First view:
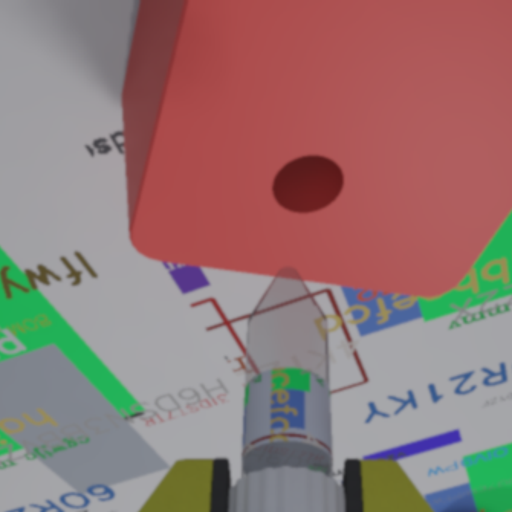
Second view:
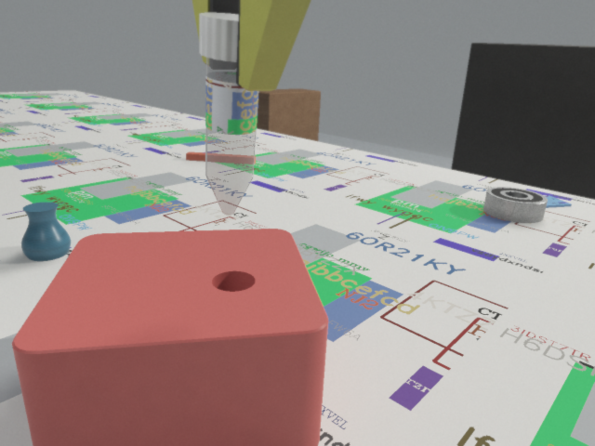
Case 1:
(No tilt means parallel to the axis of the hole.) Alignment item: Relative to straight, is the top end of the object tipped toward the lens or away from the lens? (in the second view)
The top end is tipped 8.3° toward the lens.
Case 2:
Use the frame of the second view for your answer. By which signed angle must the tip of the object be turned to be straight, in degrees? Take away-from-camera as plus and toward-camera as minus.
-8.3°
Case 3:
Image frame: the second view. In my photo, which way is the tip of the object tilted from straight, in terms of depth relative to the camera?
Away from the camera
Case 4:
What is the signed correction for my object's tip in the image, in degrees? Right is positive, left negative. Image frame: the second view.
2.4°
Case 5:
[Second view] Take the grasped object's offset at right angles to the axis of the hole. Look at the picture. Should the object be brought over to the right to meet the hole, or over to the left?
right
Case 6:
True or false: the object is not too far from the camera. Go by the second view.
True
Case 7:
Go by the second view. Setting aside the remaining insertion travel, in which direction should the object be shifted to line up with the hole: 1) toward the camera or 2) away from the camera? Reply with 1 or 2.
2
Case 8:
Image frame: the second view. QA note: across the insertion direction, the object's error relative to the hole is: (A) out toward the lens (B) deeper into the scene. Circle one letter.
A
